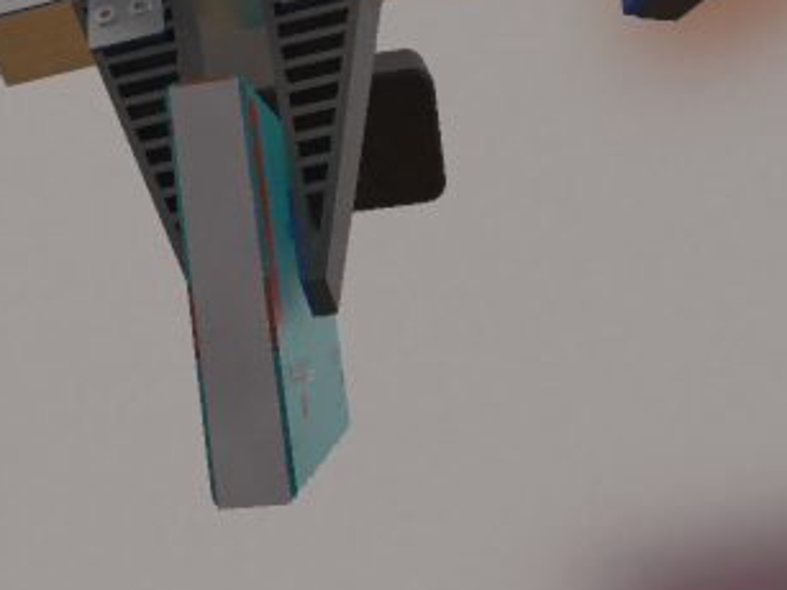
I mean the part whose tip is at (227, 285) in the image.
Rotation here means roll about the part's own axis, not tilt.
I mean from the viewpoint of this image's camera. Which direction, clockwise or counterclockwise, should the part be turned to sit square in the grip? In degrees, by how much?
5 degrees counterclockwise
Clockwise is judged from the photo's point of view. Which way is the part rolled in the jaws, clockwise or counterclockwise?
clockwise
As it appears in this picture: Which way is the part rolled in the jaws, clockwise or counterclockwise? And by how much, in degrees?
5 degrees clockwise
